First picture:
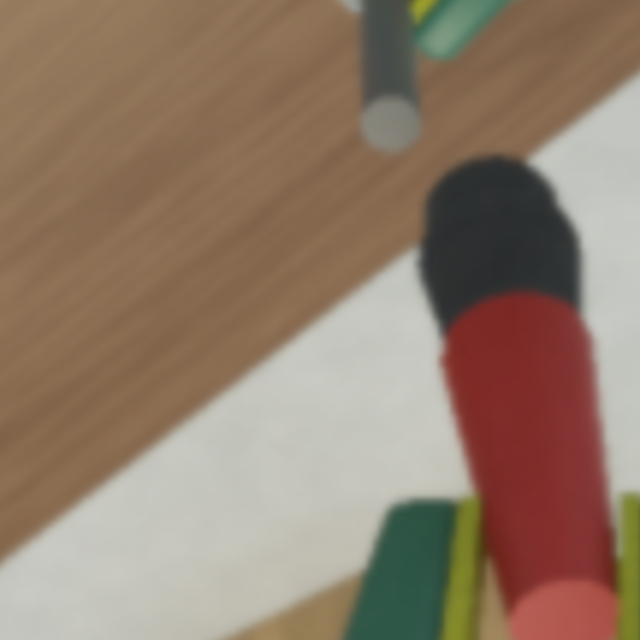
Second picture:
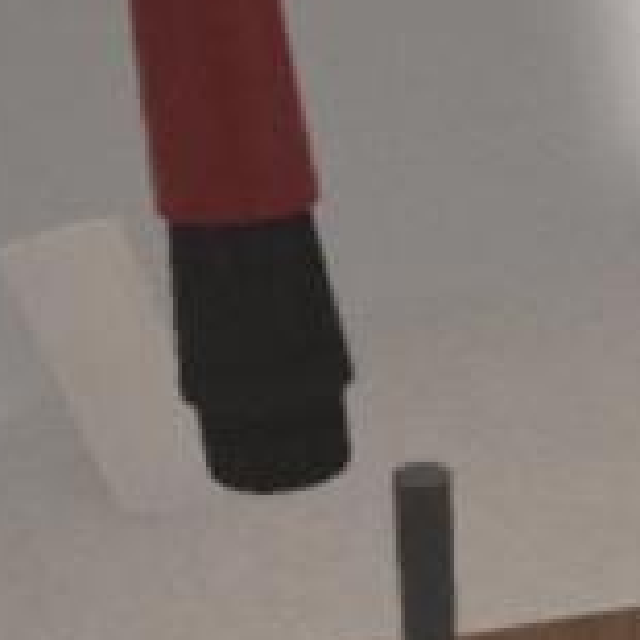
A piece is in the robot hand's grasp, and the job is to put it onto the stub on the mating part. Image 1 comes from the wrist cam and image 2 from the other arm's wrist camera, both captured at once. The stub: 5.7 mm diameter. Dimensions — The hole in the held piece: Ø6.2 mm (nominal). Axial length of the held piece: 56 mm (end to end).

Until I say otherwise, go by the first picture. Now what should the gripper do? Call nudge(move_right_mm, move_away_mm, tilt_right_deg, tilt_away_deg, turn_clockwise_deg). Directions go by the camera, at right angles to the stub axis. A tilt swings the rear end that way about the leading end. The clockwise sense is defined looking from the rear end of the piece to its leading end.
nudge(-8.8, -10.3, -2, -1, 0)
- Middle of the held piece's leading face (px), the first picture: [491, 213]
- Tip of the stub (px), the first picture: [391, 124]
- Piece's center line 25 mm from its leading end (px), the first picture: [519, 368]
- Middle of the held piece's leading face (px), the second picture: [280, 464]
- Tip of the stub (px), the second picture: [421, 474]
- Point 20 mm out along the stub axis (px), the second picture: [412, 255]
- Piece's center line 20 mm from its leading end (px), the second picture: [245, 245]
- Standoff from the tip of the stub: 0.4 mm
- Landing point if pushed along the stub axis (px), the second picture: [281, 468]
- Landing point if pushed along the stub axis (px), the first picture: [491, 211]
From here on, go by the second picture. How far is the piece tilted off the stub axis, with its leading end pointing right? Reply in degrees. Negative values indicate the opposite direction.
2
